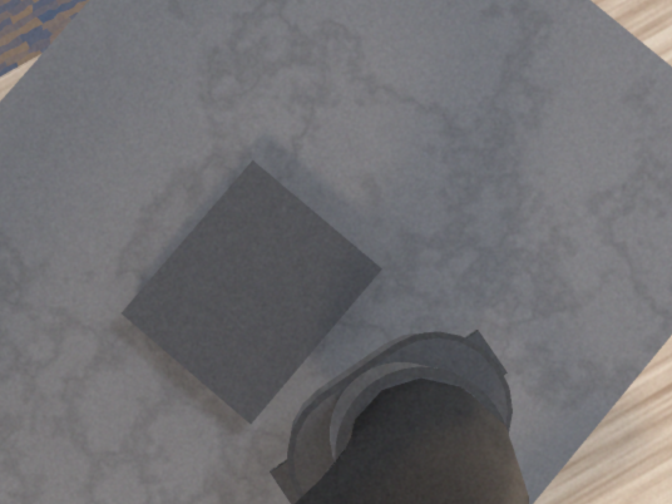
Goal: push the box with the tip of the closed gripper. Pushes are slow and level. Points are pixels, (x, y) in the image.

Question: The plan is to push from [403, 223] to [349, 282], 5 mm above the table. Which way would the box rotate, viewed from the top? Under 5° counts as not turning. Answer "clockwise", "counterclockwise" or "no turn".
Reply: clockwise
